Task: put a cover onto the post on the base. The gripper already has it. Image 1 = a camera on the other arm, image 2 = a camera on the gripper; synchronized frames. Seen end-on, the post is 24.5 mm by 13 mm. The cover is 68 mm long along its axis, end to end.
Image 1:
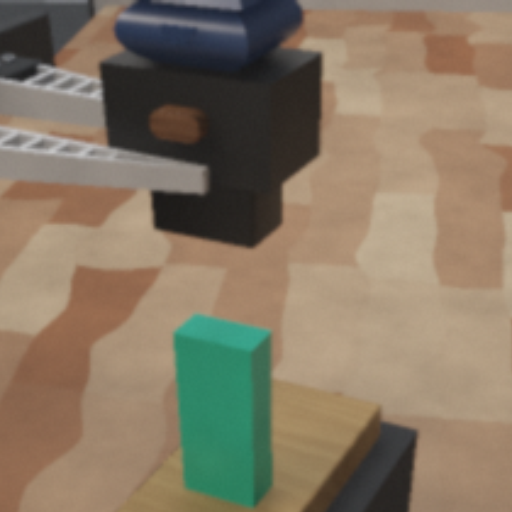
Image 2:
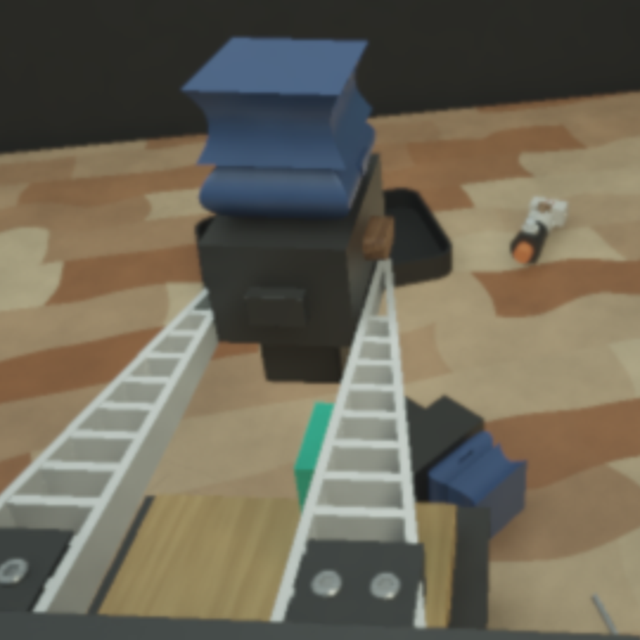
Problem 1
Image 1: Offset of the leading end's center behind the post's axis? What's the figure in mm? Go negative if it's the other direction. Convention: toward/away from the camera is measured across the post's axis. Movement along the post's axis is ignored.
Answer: 0.0
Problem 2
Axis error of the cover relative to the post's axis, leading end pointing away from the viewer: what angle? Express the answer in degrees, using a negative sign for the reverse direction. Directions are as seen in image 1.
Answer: 0.0
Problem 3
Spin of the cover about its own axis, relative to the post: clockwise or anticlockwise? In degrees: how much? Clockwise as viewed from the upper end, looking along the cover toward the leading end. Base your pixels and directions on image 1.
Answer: 0.0°
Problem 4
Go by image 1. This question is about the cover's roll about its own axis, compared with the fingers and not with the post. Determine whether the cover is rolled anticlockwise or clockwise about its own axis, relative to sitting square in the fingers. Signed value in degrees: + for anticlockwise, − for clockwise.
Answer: 0.0
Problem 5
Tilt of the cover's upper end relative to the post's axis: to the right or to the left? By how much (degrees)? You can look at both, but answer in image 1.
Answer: 0.0°
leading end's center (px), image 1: (218, 226)
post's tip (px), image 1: (222, 331)
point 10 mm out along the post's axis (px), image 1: (221, 297)
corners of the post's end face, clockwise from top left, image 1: (172, 332), (195, 312), (272, 330), (251, 351)
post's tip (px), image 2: (329, 434)
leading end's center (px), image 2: (317, 344)
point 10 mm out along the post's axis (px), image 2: (325, 405)
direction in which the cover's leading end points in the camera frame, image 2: [-0.02, 0.83, 0.55]
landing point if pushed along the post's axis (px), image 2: (329, 434)
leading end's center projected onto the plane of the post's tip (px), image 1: (222, 331)
